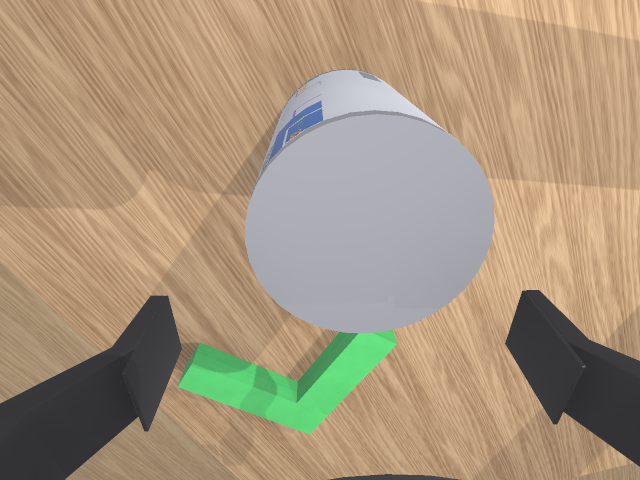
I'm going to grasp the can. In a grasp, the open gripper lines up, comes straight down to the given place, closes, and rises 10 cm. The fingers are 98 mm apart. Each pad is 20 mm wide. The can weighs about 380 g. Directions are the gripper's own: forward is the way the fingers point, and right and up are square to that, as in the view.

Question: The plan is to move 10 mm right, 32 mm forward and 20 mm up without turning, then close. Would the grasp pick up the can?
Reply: Yes.

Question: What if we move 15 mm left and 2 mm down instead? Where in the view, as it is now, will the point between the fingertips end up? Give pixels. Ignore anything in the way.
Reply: [292, 325]

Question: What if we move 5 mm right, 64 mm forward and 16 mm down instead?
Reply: [345, 250]
